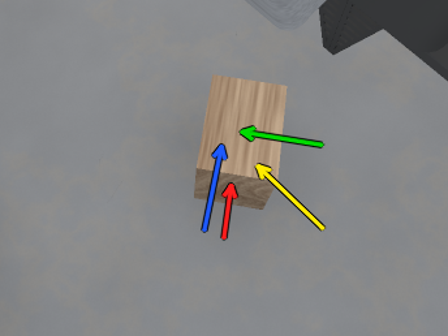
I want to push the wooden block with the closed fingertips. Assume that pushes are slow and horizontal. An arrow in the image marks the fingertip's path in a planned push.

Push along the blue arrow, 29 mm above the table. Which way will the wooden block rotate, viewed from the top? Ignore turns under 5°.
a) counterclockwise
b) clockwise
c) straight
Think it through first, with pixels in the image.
The push goes from (204, 229) to (221, 146).
In the image, it goes mostly up.
The center of mass is at (238, 144). Projected to the push's height, it's at (240, 137).
The push's line passes left of the center of mass.
Pushing up, left of the center of mass, turns it clockwise.
Answer: b
